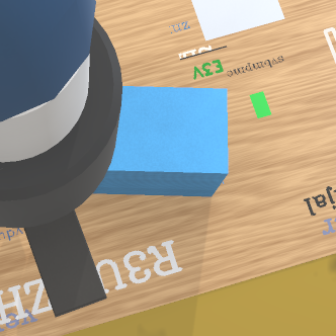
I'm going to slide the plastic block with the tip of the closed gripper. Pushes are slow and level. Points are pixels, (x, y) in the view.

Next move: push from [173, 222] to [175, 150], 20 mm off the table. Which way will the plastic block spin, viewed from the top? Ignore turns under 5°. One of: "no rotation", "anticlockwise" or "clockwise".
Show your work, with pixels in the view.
In the view, it goes mostly up.
The center of mass is at [145, 143].
The push's line passes right of the center of mass.
Pushing up, right of the center of mass, turns it counterclockwise.
Answer: anticlockwise
